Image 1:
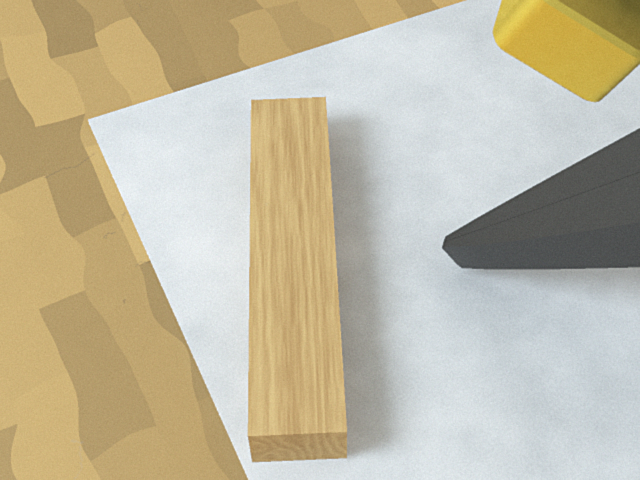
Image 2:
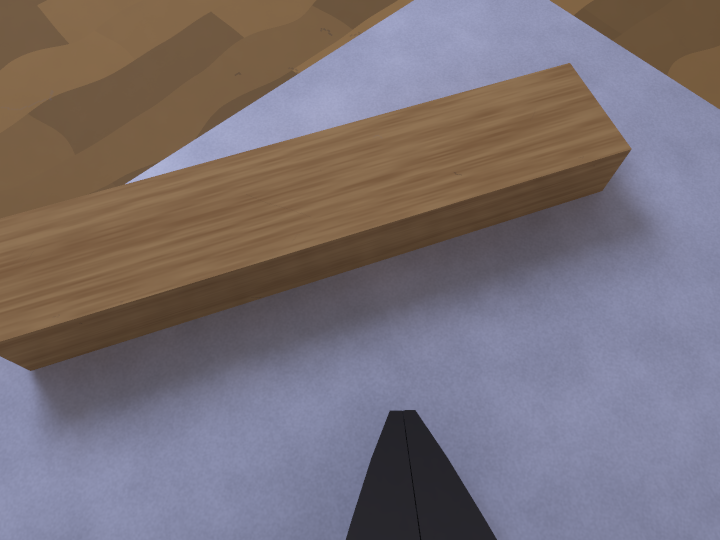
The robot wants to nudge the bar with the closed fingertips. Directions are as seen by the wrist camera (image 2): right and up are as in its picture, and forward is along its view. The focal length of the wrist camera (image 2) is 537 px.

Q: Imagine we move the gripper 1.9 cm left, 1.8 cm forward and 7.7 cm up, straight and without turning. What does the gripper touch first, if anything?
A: The bar

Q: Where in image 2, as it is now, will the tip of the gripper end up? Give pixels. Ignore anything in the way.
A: (327, 127)

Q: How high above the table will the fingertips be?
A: 2.7 cm
